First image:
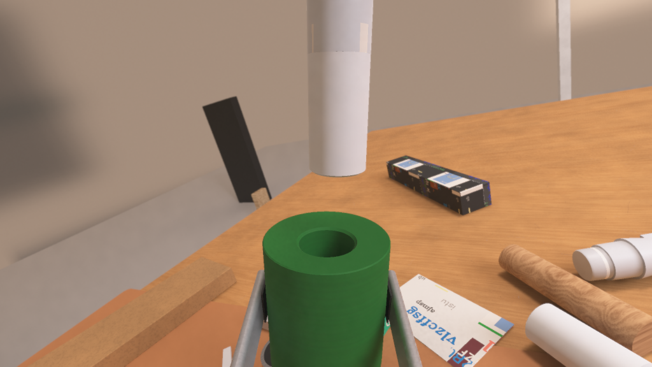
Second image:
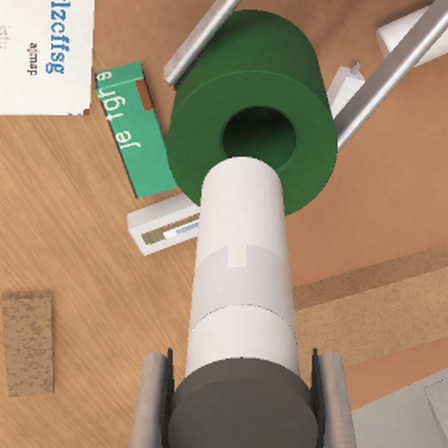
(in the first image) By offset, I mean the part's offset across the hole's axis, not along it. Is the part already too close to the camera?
No
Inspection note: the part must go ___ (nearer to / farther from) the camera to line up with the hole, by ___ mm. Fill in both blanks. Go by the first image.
Nearer to, 4.2 mm
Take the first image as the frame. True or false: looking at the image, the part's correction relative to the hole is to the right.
False
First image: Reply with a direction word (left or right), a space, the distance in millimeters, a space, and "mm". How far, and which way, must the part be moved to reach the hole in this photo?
left 4.6 mm
